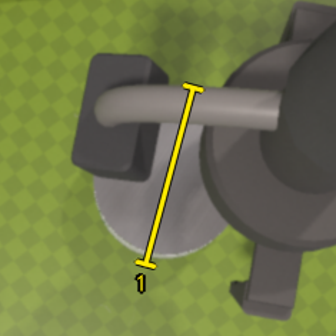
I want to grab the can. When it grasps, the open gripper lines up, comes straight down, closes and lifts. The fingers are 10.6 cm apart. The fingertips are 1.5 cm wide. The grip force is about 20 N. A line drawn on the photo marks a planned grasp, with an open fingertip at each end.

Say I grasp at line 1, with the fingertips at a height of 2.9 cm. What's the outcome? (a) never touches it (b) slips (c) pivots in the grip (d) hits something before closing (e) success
e
